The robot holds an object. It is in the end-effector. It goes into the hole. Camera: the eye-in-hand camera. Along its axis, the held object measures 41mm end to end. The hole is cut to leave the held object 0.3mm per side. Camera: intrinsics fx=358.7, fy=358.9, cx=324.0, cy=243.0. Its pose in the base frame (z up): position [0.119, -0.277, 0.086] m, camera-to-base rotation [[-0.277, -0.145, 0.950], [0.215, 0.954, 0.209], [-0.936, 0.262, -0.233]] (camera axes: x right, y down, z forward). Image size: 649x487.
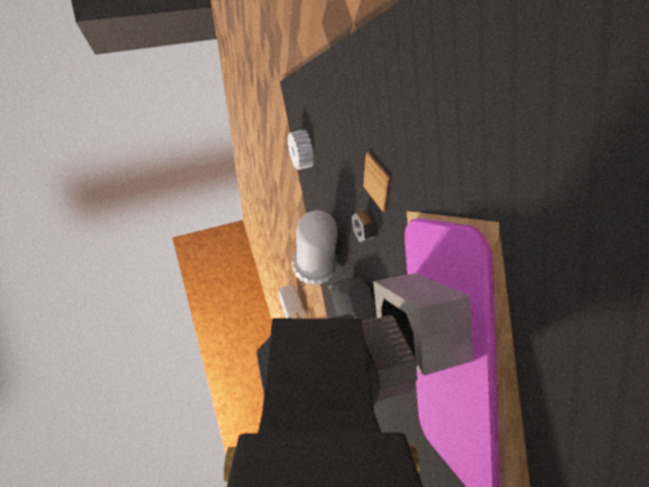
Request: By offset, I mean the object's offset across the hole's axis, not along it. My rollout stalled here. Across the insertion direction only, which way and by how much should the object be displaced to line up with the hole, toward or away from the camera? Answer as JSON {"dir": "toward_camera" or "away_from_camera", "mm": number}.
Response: {"dir": "away_from_camera", "mm": 4.0}
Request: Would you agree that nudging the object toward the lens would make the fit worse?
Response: Yes
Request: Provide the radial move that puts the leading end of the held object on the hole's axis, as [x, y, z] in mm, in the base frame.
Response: [6.8, -4.3, -0.4]
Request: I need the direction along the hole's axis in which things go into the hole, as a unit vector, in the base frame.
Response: [0.00, 0.10, -0.99]
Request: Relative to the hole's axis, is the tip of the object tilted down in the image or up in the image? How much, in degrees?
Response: 0°
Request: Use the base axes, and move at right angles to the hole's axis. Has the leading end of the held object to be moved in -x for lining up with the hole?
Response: No
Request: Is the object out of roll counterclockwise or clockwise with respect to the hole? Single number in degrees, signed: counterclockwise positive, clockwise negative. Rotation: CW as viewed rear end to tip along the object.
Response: -34
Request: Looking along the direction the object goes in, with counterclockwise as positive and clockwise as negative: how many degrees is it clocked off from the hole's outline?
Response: -34°
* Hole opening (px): [395, 323]
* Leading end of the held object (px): [400, 347]
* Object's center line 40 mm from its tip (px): [264, 383]
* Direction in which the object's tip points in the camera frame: [0.95, -0.16, 0.25]
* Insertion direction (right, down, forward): [0.95, -0.16, 0.25]
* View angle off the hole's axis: 67°
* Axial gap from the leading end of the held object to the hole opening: 2.6 mm
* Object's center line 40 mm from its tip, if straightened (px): [264, 383]
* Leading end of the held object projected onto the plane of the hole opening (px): [407, 345]
